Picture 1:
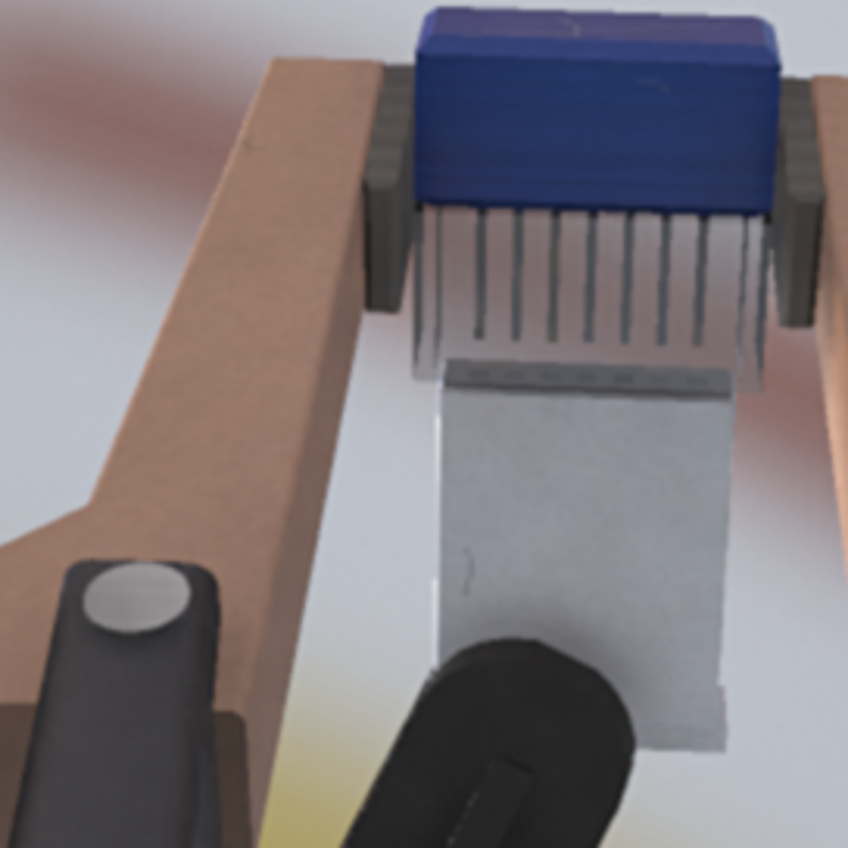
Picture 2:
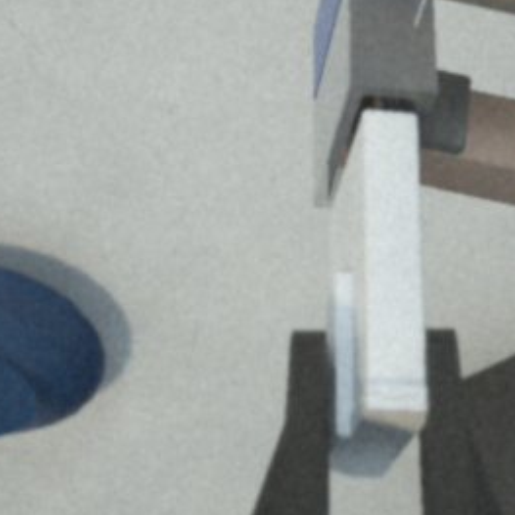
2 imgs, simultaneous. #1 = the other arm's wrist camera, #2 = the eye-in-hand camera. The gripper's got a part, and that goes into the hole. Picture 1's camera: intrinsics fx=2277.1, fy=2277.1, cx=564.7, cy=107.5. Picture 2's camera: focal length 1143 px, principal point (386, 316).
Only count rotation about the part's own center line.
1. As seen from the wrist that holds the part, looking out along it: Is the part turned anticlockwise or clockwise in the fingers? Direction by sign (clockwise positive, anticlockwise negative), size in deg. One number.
11
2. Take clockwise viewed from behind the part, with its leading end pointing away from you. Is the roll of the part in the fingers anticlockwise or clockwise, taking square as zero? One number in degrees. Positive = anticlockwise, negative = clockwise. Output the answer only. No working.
-11
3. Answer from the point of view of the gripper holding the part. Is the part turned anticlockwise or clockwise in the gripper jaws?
clockwise
